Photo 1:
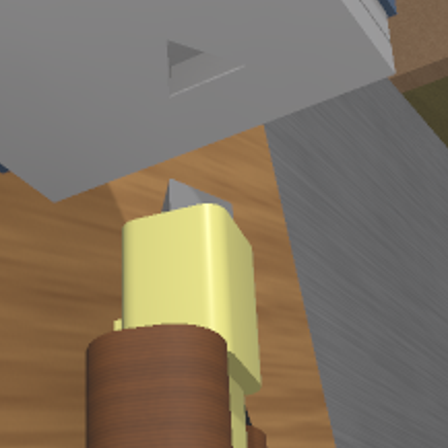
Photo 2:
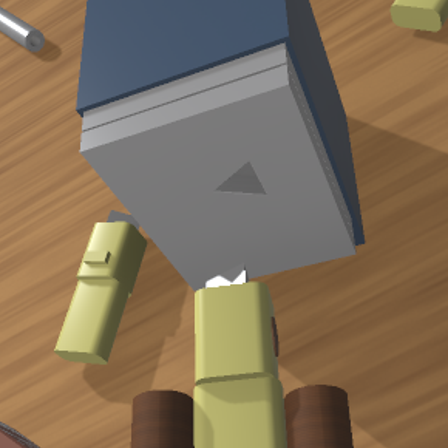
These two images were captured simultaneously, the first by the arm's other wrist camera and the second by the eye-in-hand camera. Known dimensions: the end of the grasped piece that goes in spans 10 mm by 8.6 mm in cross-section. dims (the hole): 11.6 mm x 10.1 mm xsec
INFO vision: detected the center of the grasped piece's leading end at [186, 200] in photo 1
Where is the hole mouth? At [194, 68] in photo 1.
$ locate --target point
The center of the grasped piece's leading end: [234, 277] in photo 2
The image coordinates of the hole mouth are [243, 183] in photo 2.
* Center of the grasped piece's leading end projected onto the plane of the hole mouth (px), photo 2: [230, 187]
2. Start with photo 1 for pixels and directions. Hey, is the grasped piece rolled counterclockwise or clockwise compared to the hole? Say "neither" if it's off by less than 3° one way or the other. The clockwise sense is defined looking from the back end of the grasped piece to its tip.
Clockwise
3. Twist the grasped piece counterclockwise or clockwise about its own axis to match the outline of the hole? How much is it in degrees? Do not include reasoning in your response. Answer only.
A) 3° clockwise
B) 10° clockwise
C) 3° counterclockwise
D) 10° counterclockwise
D
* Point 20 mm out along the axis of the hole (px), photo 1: [199, 191]
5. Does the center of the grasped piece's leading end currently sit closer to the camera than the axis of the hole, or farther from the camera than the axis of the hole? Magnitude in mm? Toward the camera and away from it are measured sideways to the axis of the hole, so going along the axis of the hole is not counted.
Closer, 2.5 mm
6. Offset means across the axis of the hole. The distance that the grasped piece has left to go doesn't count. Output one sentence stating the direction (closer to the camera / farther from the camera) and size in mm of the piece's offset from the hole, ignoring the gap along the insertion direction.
The piece is 2.5 mm closer to the camera.
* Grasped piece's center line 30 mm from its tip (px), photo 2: [239, 419]
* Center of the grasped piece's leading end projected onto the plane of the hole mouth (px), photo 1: [181, 56]
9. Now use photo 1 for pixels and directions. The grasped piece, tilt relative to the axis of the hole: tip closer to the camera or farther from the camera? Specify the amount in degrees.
0°
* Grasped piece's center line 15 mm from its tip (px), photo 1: [190, 307]
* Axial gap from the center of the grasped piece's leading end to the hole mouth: 22.9 mm
